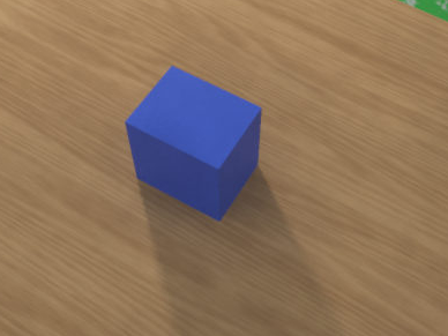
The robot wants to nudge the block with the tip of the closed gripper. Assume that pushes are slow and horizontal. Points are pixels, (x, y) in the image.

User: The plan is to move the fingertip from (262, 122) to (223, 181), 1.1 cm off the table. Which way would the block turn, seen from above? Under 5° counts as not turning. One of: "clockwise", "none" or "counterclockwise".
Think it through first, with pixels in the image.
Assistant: In the image, it goes mostly down.
The center of mass is at (196, 144). Projected to the push's height, it's at (197, 162).
The push's line passes right of the center of mass.
Pushing down, right of the center of mass, turns it clockwise.
Answer: clockwise
